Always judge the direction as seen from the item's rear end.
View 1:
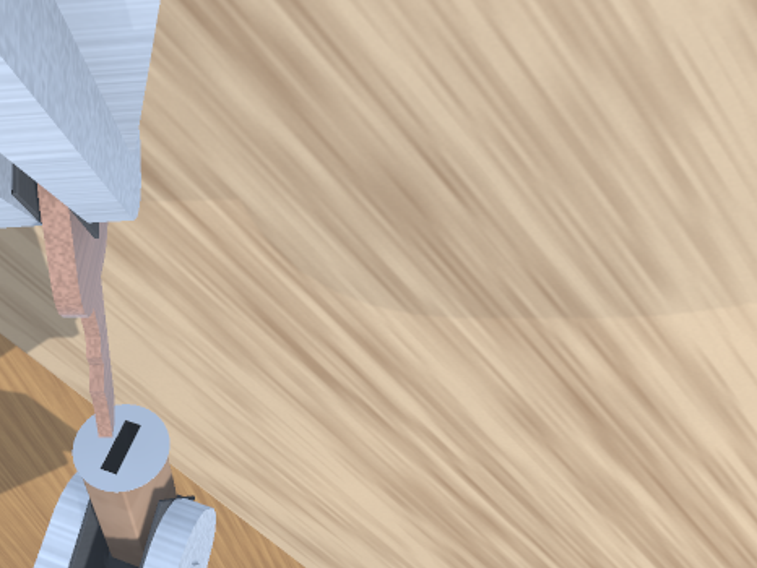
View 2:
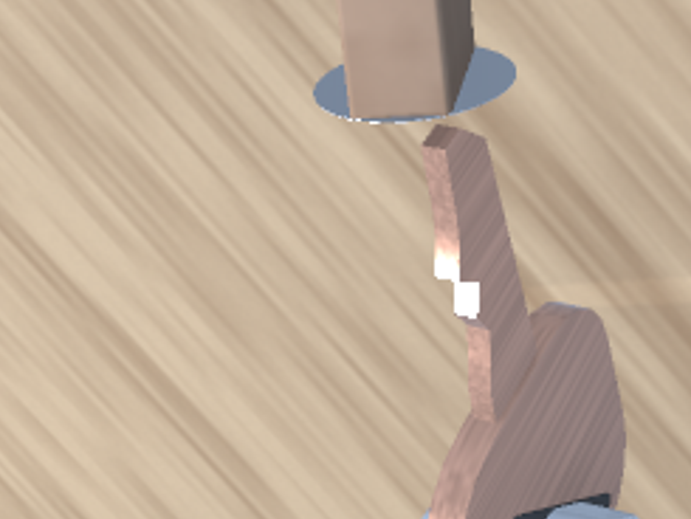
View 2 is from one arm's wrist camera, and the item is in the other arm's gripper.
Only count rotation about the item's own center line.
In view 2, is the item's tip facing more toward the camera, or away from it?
Toward

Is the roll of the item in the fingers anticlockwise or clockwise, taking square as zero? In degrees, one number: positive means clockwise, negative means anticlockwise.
0
